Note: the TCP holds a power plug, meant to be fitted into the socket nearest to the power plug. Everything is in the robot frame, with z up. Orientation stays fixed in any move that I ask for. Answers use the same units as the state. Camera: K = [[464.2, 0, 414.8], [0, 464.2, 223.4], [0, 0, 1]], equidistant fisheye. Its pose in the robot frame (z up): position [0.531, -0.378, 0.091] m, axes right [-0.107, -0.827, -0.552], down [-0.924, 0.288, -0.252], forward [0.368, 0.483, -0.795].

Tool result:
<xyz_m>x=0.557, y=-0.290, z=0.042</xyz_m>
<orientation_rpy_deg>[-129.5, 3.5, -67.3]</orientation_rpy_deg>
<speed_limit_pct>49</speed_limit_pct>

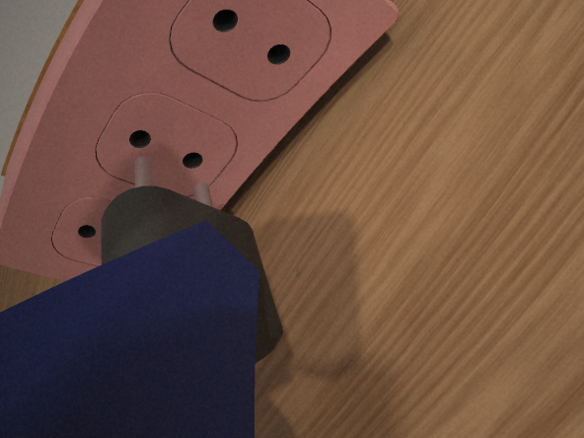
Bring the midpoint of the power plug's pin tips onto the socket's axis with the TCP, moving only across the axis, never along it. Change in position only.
x=-0.002, y=0.006, z=-0.003
